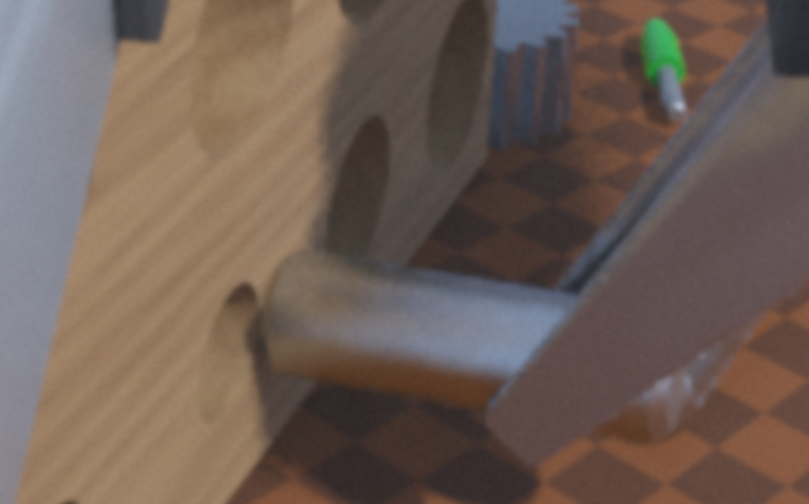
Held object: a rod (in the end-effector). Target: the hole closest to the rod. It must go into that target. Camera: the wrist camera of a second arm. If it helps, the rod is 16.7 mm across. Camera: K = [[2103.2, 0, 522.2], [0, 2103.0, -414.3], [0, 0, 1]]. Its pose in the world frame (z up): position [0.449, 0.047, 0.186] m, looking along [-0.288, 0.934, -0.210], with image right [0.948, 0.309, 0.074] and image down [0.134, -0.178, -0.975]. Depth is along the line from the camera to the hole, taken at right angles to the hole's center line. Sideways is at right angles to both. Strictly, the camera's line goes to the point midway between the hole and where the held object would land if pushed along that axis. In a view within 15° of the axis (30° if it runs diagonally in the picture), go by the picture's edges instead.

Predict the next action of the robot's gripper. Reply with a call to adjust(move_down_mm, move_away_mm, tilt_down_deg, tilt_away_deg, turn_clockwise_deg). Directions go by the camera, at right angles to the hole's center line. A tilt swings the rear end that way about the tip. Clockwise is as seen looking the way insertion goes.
adjust(6.9, -13.0, 4, 1, 0)
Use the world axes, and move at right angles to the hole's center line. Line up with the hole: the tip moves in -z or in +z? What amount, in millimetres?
+z, 2 mm
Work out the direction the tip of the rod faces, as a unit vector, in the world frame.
[-1.00, -0.02, -0.06]
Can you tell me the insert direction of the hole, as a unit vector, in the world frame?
[-1.00, 0.00, 0.00]
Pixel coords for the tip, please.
[278, 308]
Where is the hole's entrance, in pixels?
[229, 352]
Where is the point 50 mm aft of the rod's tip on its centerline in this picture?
[628, 370]
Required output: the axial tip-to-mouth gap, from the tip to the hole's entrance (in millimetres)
1 mm
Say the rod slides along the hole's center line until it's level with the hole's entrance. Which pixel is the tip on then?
[274, 307]
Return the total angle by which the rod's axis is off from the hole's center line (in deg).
4°
